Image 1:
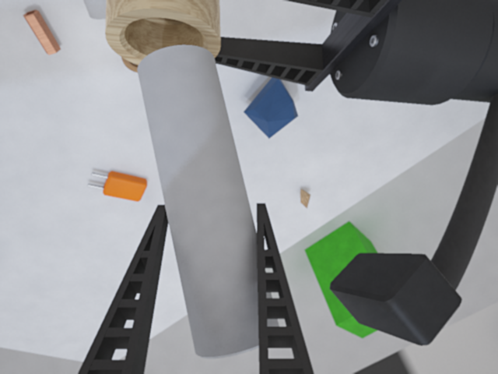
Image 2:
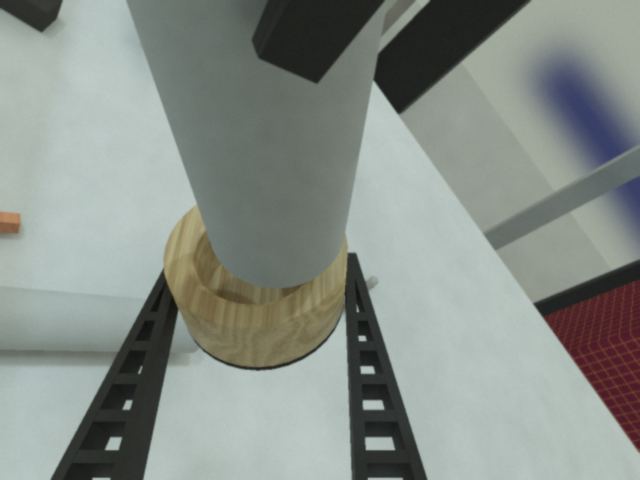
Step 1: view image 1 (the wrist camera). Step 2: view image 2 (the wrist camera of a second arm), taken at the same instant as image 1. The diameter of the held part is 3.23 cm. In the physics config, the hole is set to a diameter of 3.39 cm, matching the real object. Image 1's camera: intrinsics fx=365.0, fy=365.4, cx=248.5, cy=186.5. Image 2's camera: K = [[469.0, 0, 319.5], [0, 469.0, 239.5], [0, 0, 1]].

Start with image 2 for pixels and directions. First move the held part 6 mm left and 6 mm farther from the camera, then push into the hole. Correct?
No. Swing the held part's tail end 12° farther from the camera, pivoting on its leading end. Then make that move, and slide it straight in.
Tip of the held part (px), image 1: (176, 67)
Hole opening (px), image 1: (164, 44)
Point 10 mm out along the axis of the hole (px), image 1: (164, 65)
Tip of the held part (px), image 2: (277, 225)
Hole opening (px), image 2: (256, 246)
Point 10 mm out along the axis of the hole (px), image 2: (252, 221)
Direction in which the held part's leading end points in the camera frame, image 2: [-0.04, 0.47, 0.88]
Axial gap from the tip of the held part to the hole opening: 14 mm
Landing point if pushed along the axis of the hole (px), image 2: (281, 261)
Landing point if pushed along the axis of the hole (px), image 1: (177, 36)
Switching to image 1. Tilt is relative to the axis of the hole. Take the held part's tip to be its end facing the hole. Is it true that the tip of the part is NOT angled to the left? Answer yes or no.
no
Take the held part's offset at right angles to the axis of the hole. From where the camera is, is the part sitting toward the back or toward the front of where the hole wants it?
front
